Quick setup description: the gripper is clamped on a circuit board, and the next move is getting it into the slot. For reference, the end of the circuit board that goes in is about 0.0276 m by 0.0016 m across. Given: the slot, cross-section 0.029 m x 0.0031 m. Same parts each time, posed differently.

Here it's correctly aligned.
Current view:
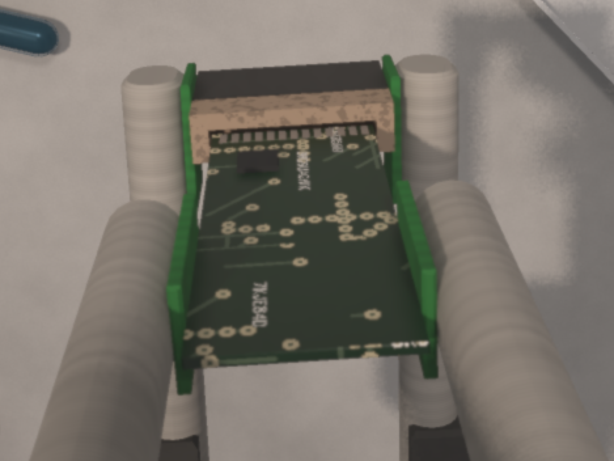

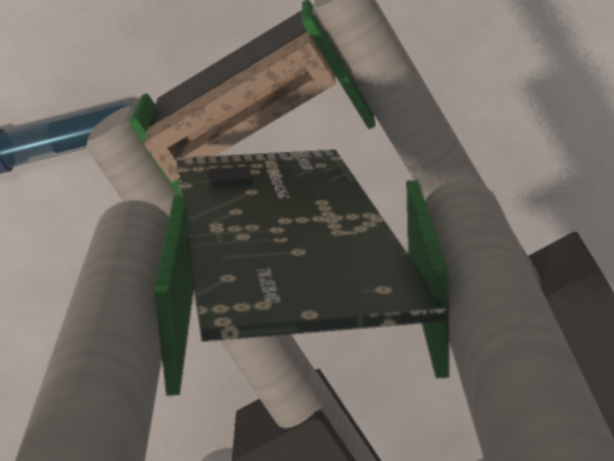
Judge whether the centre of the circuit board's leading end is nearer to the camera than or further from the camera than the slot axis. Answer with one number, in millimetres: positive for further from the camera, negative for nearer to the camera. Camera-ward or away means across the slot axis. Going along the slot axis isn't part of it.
5.2
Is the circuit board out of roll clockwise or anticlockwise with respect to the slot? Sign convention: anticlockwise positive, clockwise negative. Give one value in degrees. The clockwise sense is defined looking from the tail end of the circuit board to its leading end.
-32
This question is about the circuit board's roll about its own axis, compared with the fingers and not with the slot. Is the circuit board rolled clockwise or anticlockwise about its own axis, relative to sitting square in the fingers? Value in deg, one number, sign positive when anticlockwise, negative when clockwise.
-3
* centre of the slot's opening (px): [239, 113]

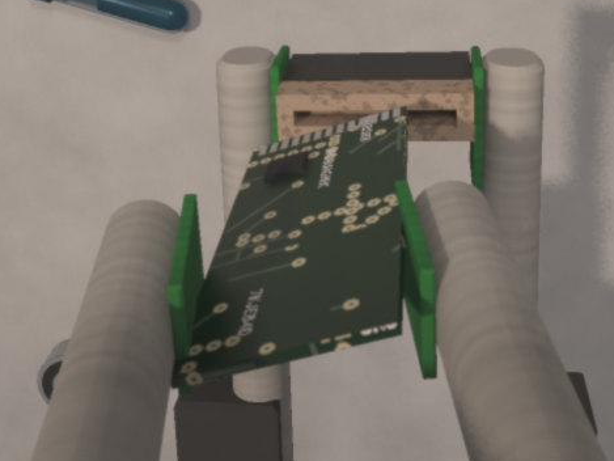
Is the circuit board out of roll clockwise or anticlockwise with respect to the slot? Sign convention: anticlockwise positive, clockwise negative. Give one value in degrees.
16
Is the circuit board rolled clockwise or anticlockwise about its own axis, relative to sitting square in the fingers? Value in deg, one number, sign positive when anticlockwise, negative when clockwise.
17
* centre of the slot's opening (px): [374, 118]

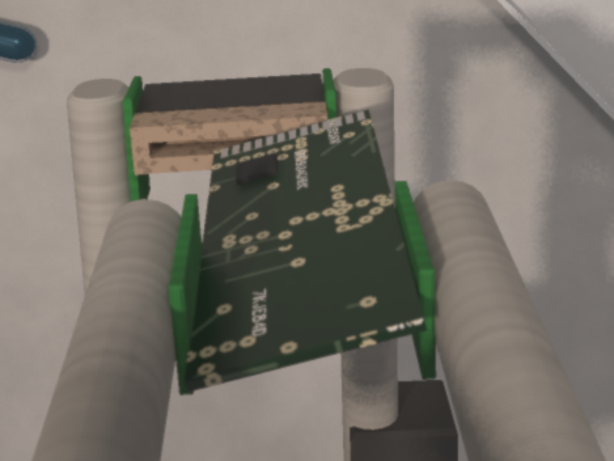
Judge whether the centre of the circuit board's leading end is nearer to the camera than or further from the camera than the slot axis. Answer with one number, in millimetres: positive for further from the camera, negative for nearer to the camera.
-4.7
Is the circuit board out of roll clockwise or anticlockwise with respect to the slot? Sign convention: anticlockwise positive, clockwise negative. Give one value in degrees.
12
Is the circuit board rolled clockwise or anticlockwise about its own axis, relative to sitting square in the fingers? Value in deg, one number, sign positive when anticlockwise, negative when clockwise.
12
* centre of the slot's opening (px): [230, 145]

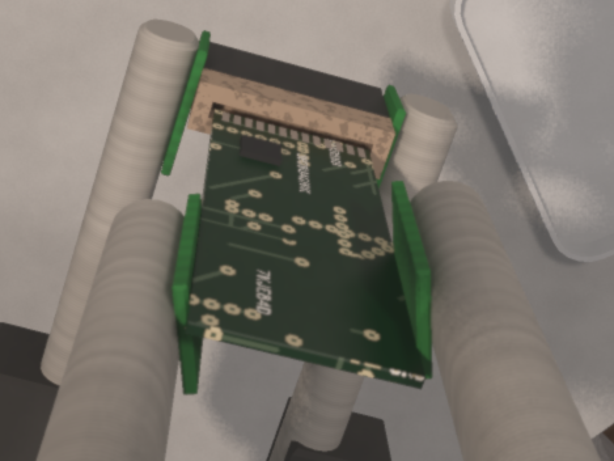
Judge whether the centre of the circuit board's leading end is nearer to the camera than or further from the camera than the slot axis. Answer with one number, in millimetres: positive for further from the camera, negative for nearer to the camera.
-0.1
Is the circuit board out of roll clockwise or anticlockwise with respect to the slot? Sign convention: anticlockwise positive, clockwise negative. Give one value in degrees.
0
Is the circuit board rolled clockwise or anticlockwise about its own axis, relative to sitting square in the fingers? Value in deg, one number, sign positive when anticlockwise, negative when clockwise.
-20
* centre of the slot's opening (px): [291, 131]

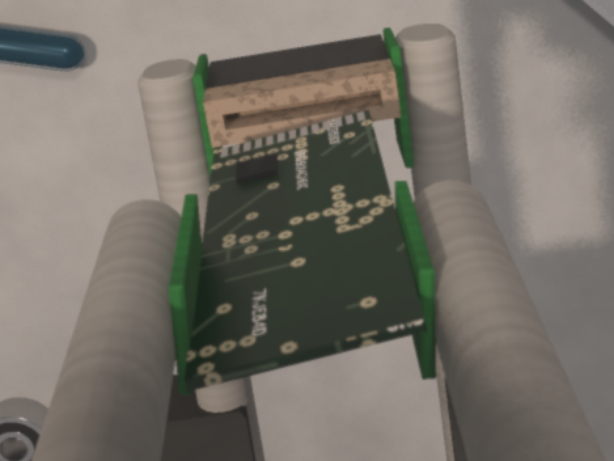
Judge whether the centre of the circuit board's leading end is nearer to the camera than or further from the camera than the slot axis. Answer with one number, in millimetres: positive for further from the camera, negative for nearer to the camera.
0.3
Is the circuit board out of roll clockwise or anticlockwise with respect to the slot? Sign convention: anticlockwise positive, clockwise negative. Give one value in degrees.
6
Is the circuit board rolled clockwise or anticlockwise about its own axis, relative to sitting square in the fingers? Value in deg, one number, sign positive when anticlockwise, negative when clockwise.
12
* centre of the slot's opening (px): [302, 109]

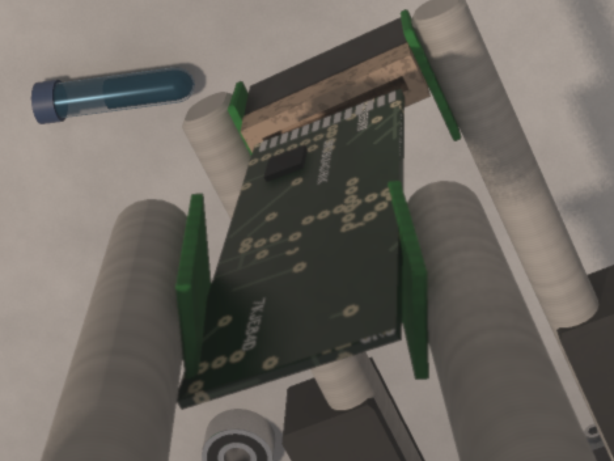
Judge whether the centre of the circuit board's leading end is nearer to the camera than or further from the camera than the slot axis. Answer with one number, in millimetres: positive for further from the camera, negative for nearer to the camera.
-5.1
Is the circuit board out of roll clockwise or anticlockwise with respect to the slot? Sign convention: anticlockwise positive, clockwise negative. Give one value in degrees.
-1
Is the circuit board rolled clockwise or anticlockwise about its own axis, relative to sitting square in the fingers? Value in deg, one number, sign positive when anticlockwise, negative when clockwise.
22
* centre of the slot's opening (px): [334, 114]

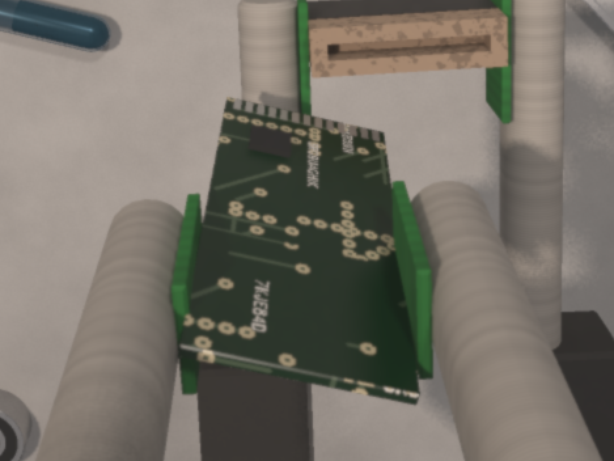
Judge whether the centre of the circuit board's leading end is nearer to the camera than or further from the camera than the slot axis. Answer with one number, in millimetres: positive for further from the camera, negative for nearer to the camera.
4.5
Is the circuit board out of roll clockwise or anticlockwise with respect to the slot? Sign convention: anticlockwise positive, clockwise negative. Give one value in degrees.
-17
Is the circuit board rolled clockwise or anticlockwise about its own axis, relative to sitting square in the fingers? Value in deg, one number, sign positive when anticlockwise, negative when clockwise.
-17
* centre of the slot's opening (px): [409, 47]
